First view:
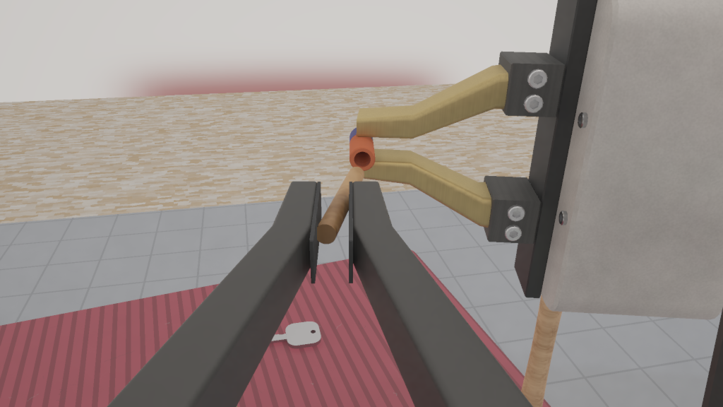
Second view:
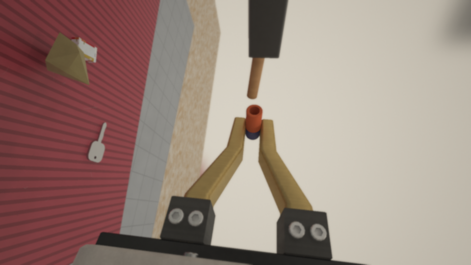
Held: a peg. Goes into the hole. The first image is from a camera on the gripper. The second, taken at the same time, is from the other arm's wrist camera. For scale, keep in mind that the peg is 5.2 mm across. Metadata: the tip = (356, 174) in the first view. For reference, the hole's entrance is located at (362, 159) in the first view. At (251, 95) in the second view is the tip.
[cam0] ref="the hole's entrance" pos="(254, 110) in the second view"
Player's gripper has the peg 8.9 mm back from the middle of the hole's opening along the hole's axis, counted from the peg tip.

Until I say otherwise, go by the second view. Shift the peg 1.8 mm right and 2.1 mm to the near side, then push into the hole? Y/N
No. Swing the peg's rear end 5 degrees left and 9 degrees to the near side, pivoting on its tip. Then make that move, and slide it straight in.
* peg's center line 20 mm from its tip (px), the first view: (346, 194)
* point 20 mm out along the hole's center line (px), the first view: (363, 182)
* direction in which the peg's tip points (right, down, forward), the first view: [0.14, -0.34, 0.93]
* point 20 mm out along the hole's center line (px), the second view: (256, 82)
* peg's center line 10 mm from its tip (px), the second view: (254, 78)
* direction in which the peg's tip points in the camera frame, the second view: [-0.08, 0.64, 0.76]
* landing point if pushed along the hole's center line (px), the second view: (251, 107)
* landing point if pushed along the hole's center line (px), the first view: (356, 164)

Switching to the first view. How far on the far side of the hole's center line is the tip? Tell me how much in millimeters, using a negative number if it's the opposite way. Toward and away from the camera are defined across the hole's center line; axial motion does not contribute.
1.7

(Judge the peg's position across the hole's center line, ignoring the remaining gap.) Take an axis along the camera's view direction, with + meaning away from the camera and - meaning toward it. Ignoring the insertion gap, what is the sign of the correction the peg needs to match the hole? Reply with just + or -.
-

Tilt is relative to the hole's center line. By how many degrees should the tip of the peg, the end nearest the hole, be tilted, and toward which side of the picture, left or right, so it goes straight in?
9° to the left

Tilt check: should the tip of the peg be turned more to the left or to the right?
left
